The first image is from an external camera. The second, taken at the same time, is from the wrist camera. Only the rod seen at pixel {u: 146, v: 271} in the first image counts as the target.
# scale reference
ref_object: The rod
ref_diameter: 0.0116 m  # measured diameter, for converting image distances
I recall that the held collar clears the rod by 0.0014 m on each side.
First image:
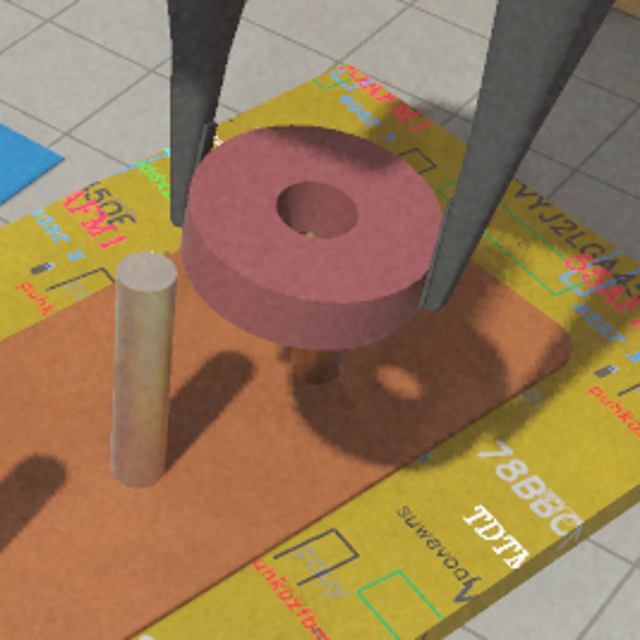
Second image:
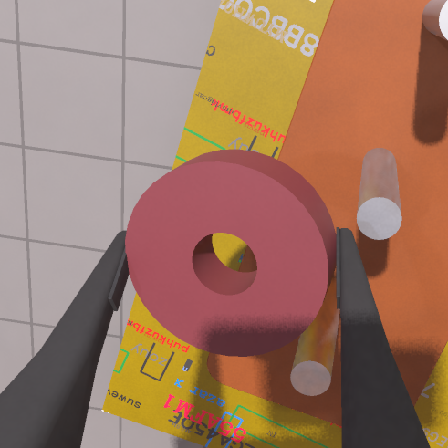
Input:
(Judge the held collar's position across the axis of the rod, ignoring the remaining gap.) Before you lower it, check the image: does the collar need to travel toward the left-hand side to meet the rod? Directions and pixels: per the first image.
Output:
Yes
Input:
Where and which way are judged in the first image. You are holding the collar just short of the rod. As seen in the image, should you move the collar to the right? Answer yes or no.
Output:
No
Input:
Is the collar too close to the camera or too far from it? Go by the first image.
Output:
Too close
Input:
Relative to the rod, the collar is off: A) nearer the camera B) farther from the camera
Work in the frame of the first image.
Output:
A
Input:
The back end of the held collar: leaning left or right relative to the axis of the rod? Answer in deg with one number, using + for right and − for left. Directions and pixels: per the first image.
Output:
5
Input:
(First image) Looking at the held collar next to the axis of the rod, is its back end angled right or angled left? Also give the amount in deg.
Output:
Right, 5°
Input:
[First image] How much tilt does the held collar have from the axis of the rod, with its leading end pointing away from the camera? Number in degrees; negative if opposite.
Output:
3
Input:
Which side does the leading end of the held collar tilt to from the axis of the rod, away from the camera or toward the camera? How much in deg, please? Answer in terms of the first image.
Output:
Away, 3°
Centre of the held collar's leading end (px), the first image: (304, 259)
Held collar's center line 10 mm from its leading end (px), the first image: (315, 217)
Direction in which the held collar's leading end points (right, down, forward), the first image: [-0.11, 0.62, 0.77]
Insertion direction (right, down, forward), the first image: [-0.04, 0.67, 0.74]
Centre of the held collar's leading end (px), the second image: (241, 243)
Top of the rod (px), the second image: (379, 218)
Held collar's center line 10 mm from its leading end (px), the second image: (227, 260)
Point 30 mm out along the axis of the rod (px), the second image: (378, 267)
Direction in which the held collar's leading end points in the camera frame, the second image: [0.15, -0.31, 0.94]
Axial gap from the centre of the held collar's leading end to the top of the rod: 17.6 mm
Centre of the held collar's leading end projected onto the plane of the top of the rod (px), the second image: (256, 218)
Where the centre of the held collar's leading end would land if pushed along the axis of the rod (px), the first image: (295, 330)
